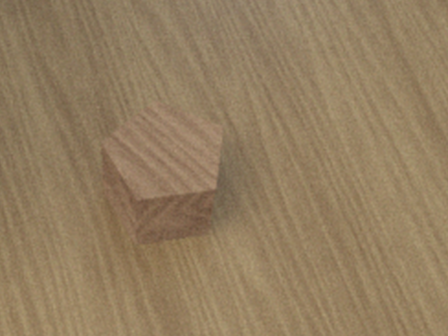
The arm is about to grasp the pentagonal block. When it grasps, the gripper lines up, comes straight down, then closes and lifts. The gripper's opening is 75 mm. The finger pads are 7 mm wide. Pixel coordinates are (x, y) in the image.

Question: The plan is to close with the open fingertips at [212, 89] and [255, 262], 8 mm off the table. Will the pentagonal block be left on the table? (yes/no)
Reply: yes
